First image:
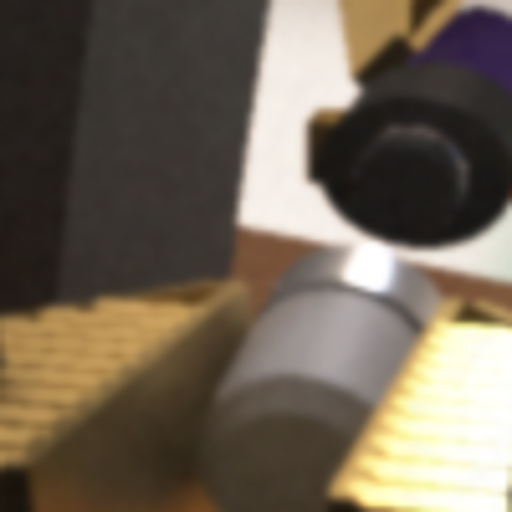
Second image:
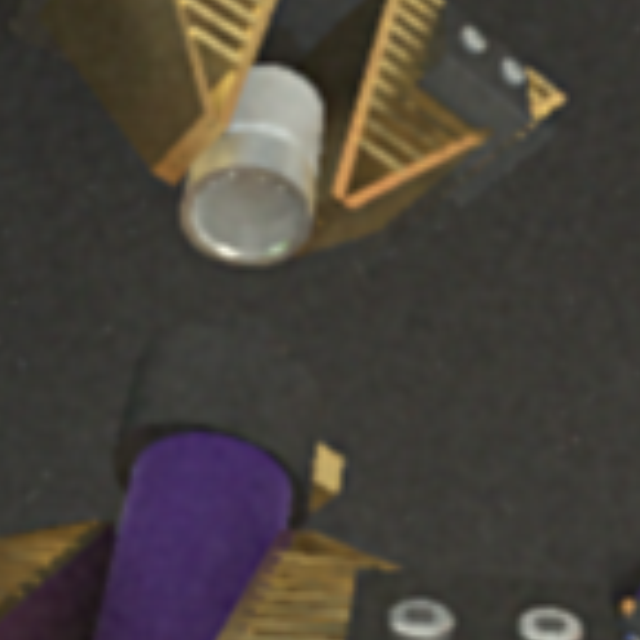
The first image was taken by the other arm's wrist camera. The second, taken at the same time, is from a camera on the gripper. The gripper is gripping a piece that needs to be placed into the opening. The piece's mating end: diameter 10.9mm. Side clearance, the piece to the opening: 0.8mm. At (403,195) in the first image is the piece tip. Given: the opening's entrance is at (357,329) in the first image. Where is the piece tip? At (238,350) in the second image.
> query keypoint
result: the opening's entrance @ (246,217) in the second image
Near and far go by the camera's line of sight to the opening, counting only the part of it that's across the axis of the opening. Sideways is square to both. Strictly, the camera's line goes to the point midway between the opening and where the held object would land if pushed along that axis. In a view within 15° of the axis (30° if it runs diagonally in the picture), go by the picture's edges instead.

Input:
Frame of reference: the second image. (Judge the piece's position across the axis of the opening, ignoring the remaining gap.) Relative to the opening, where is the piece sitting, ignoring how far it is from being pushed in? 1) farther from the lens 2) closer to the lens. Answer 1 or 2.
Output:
2
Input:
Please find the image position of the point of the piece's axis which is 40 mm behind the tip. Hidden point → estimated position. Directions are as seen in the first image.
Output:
(470,81)
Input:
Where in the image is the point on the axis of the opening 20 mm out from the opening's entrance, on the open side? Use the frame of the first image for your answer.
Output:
(395,234)
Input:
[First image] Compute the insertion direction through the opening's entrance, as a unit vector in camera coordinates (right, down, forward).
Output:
[-0.06, 0.54, -0.84]
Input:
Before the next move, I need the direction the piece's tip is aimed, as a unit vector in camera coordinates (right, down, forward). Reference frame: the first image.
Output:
[-0.11, 0.51, -0.85]
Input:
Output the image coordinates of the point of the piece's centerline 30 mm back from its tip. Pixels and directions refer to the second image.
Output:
(193,579)
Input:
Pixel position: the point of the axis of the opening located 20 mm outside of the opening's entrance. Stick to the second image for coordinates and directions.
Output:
(229,331)
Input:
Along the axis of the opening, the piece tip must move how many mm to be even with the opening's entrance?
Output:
24.7 mm
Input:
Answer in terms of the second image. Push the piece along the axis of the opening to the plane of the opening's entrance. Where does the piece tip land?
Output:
(258,206)
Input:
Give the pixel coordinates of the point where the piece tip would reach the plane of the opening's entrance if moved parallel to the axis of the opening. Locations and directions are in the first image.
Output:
(356,306)
